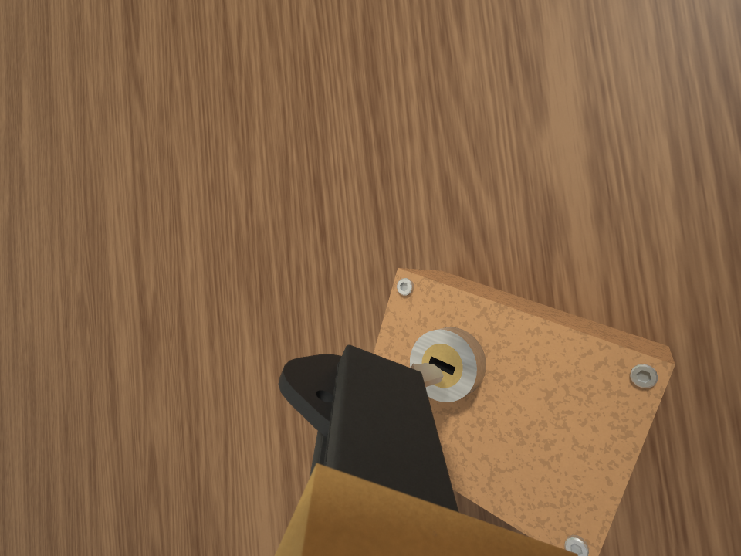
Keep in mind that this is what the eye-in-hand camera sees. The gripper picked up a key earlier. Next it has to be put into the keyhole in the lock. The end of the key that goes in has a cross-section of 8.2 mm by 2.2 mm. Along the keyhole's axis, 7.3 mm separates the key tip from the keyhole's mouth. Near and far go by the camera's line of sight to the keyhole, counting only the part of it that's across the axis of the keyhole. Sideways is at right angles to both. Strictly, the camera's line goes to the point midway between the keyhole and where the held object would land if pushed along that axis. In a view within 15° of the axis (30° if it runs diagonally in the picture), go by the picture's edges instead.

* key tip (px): [435, 369]
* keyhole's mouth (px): [441, 365]
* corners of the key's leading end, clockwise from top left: [434, 364], [440, 369], [437, 375], [431, 370]
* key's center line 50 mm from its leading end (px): [327, 400]
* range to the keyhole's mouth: 14.4 cm
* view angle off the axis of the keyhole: 25°
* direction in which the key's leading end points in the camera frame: [0.58, 0.04, 0.81]
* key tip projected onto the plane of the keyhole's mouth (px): [445, 366]
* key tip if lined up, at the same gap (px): [432, 369]

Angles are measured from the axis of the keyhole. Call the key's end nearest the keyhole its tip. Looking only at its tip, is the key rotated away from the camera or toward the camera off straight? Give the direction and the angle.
Toward the camera, 2°

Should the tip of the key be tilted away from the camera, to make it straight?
Yes

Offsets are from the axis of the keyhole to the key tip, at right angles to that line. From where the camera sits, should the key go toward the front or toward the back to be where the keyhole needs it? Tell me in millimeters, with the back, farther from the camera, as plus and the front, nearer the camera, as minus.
+1.0 mm

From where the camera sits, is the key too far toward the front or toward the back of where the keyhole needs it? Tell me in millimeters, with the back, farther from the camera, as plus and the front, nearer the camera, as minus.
-1.0 mm

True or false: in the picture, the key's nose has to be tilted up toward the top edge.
True

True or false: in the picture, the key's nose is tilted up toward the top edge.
False

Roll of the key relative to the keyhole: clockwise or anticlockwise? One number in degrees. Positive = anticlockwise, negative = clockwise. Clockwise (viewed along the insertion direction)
-9

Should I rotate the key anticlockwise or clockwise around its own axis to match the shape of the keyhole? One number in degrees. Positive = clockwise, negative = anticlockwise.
-9
